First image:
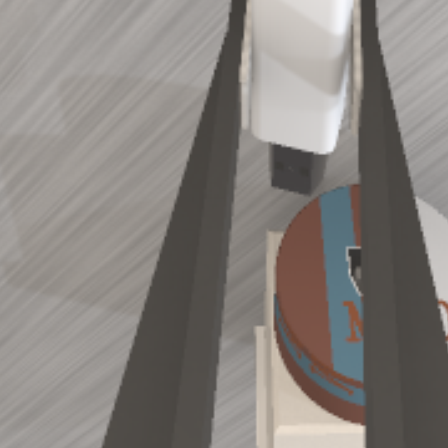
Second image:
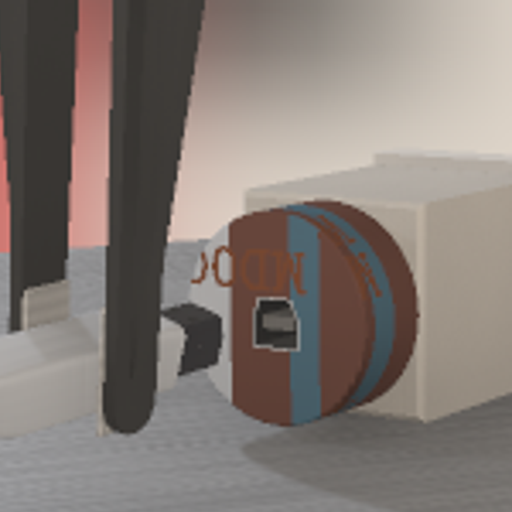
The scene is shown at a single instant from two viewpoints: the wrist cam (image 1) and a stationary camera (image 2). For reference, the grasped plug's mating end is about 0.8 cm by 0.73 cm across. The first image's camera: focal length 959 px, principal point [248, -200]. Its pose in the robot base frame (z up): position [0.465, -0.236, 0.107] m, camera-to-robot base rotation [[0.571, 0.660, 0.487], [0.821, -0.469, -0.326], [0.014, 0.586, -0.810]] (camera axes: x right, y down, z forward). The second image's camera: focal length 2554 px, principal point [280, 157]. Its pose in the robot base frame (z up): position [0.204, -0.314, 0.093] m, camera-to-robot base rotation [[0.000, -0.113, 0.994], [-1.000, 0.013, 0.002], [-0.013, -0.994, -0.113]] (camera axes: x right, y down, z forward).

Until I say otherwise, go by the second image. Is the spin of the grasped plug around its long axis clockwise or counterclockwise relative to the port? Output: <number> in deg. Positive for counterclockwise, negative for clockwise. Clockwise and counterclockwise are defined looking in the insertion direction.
-16
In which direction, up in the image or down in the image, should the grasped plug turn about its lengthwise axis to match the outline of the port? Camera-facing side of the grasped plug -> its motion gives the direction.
up
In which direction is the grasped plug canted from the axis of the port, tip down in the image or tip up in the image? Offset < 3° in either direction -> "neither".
neither
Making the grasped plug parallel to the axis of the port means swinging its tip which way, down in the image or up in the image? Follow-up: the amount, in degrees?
down, 1°
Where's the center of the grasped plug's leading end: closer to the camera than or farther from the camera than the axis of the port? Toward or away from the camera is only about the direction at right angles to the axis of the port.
closer
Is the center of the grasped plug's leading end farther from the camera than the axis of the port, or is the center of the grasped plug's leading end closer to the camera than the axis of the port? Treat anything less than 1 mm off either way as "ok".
closer
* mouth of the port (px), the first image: [374, 270]
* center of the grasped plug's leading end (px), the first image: [296, 170]
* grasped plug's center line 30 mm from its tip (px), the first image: [302, 29]
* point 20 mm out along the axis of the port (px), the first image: [385, 206]
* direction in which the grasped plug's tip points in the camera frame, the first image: [0.00, 0.82, 0.58]
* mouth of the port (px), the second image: [275, 323]
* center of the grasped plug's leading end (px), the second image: [201, 331]
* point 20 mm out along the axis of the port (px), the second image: [201, 343]
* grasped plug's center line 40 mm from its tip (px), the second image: [23, 382]
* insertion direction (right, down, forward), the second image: [0.58, -0.10, 0.81]
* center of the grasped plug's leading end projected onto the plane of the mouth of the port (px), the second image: [354, 292]
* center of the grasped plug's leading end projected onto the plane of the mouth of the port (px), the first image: [288, 309]
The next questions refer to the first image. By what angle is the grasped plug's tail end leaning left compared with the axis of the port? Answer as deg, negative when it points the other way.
+1
